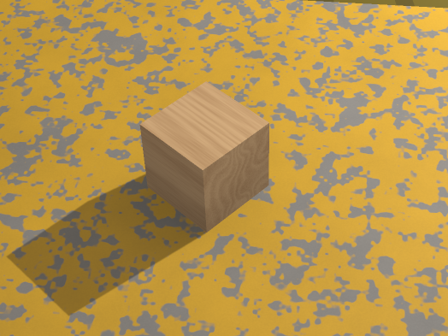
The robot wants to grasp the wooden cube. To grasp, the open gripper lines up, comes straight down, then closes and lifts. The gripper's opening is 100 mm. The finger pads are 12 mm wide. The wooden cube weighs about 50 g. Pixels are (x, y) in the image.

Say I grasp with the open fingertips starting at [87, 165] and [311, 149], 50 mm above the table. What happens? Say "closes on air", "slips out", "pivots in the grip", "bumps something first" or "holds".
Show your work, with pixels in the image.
Way in: clear.
Between the pads: nothing. They close 6 mm short of it.
Answer: closes on air
